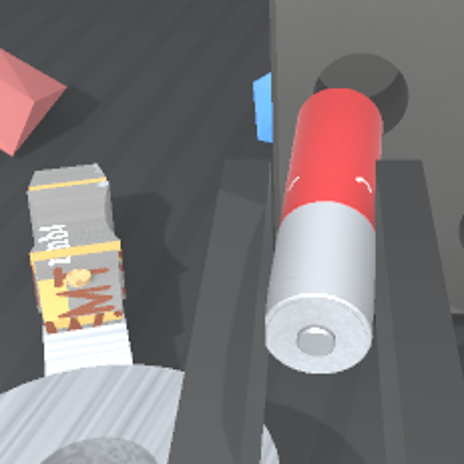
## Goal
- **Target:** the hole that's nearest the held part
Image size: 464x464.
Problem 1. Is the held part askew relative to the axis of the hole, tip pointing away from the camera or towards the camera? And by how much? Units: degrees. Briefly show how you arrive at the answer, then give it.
Tip at (340, 122)
50 mm back along its center line: (316, 337)
If it were straight, that would be at (345, 295)
The difference has a component of 43.3 px away from the camera
At about 6.48 px/mm, that's 43.3 / 6.48 = 6.7 mm
Its rear end leans asin(6.7 / 50) = 8° that way, so its tip points towards the camera
Answer: Towards, 8°
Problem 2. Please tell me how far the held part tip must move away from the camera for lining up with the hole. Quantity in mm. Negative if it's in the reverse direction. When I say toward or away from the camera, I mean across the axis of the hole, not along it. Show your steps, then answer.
Tip at (340, 122), hole at (360, 97)
Gap along the axis ≈ 8.7 mm
Pushed straight in, it lands at (339, 101)
Its miss has a component of 2.6 px away from the camera
Scale that way ≈ 5.19 px/mm
Offset = 2.6 / 5.19 = 0.5 mm
Answer: -0.5
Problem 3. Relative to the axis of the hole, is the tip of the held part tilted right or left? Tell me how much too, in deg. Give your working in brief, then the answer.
Tip at (340, 122)
50 mm back along its center line: (316, 337)
If it were straight, that would be at (345, 295)
The difference has a component of 32.4 px left
At about 7.88 px/mm, that's 32.4 / 7.88 = 4.1 mm
Its rear end leans asin(4.1 / 50) = 5° that way, so its tip points right
Answer: Right, 5°
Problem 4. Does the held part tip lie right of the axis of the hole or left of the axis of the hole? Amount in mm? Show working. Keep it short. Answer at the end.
Tip at (340, 122), hole at (360, 97)
Gap along the axis ≈ 8.7 mm
Pushed straight in, it lands at (339, 101)
Its miss has a component of 21.8 px left
Scale that way ≈ 5.7 px/mm
Offset = 21.8 / 5.7 = 3.8 mm
Answer: Left, 3.8 mm
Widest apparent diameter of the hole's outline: 96 px
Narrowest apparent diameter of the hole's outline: 87 px
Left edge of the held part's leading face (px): (297, 123)
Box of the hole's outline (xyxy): [313, 53, 408, 140]
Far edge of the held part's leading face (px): (342, 157)
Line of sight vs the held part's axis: 34°
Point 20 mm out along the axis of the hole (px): (364, 149)
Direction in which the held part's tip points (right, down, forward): [0.07, -0.56, 0.83]
